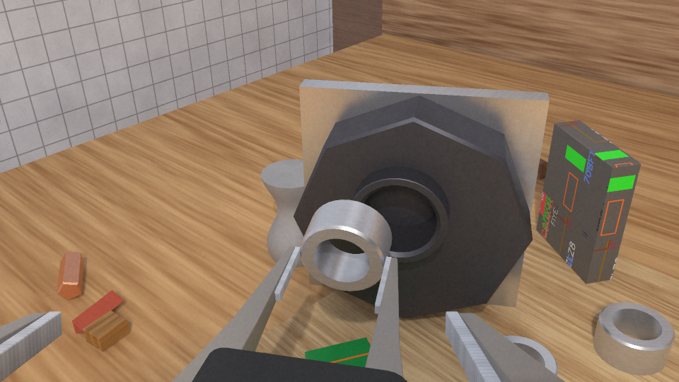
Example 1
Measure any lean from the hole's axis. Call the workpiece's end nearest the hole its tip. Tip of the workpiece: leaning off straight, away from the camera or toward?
Toward

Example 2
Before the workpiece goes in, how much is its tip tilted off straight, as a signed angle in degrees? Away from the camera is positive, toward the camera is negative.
-7°

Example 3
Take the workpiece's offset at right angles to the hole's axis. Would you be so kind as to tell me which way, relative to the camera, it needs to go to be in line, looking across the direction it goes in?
Away from the camera

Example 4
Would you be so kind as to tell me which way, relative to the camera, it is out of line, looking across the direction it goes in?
Toward the camera

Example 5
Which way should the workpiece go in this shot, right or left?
It should go right.

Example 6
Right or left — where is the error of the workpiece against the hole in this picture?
Left
